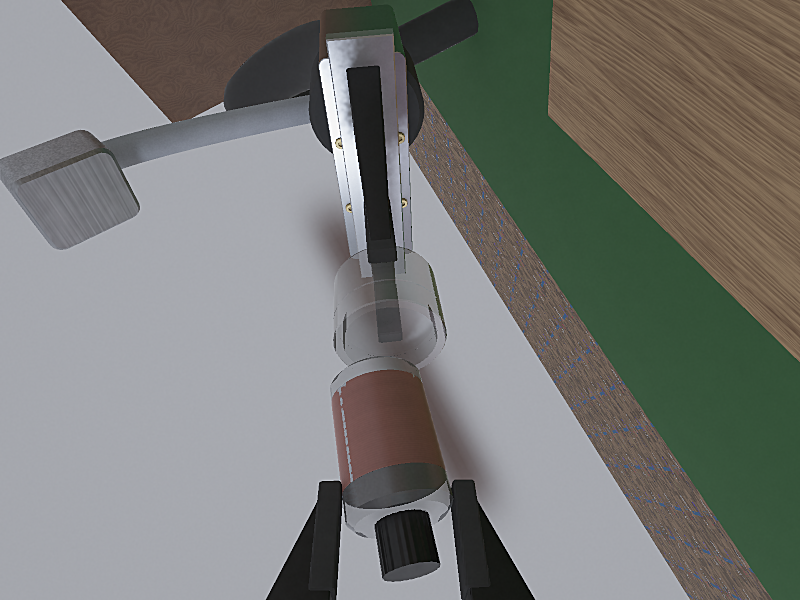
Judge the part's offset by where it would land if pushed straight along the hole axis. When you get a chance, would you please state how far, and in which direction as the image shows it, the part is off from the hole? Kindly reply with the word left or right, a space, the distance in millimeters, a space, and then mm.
left 6.0 mm
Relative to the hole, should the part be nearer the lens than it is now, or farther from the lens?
Nearer
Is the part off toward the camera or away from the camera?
away from the camera
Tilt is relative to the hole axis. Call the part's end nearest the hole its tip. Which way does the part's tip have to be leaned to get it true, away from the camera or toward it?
Away
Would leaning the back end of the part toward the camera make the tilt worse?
No
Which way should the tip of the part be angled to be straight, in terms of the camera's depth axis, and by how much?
Away from the camera, 4.8°
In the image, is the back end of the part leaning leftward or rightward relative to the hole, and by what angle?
Rightward, 5.8°
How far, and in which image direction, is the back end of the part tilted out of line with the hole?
5.8° to the right
